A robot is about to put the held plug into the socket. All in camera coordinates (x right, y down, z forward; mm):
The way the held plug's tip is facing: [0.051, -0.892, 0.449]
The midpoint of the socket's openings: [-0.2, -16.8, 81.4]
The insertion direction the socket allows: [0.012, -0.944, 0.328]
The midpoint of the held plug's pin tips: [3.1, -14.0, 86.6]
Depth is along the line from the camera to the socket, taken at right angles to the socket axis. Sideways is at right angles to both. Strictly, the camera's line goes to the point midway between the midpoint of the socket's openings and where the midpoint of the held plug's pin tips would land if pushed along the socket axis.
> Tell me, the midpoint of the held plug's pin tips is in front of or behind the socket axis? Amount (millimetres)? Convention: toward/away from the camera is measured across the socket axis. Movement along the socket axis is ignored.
behind, 6 mm

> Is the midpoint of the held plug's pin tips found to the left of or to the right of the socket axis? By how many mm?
right, 3 mm

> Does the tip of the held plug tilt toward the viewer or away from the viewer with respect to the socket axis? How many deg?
away, 8°

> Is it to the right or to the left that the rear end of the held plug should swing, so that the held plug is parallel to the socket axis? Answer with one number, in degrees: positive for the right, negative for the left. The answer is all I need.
2
